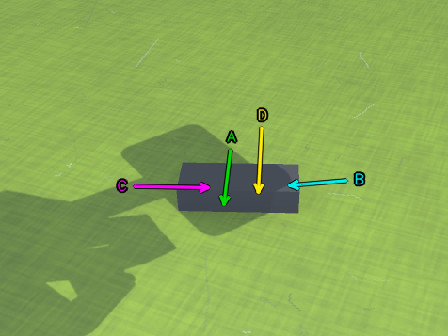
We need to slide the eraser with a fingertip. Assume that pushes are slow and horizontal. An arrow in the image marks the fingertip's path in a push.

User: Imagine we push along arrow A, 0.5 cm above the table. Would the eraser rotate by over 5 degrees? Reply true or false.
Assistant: true
